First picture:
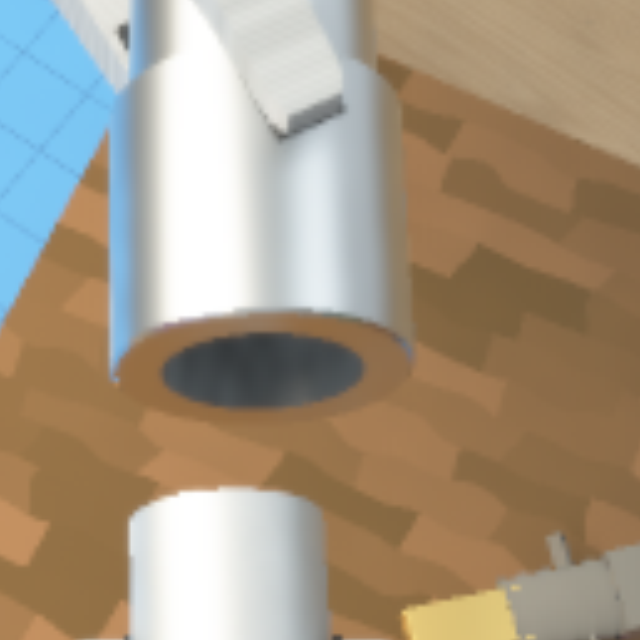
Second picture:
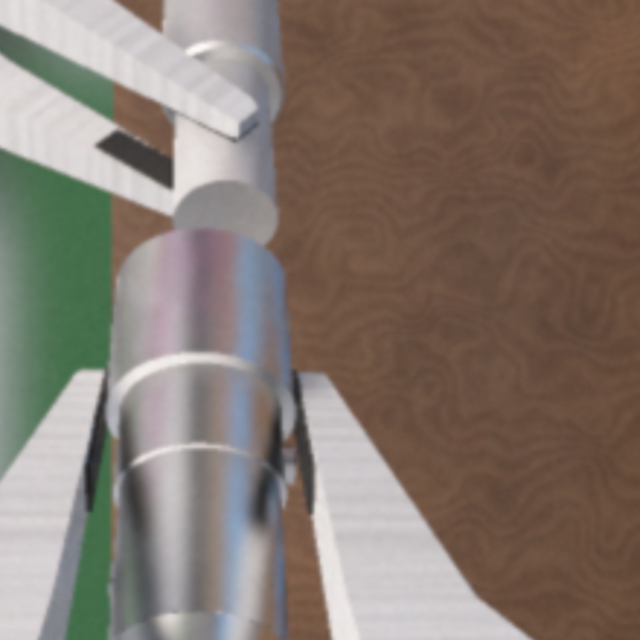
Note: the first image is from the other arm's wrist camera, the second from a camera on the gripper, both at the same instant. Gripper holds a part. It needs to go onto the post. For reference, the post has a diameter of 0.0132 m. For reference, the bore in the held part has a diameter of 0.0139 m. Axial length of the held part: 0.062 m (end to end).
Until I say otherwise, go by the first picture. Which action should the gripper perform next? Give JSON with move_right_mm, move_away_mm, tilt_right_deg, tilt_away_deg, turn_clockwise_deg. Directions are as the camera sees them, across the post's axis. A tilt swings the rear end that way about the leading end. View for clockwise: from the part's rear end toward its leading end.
{"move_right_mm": -2.9, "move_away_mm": 2.8, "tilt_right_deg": -1, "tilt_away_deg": 0, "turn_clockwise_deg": 0}
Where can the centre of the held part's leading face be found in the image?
[262, 373]
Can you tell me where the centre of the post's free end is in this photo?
[226, 520]
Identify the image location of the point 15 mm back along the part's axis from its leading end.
[256, 175]
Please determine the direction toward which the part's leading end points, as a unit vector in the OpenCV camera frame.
[0.02, 0.95, -0.32]
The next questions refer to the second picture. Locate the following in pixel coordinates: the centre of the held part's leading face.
[201, 289]
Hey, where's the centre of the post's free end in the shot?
[225, 220]
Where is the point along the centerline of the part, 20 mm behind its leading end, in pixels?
[200, 420]
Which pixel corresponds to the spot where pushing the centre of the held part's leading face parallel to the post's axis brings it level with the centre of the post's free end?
[201, 236]
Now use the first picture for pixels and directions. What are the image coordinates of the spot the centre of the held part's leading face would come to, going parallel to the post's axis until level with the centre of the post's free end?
[268, 506]
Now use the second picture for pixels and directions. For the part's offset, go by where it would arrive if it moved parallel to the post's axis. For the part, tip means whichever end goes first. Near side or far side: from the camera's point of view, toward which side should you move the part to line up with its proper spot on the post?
Near side
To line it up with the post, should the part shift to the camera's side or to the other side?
the camera's side
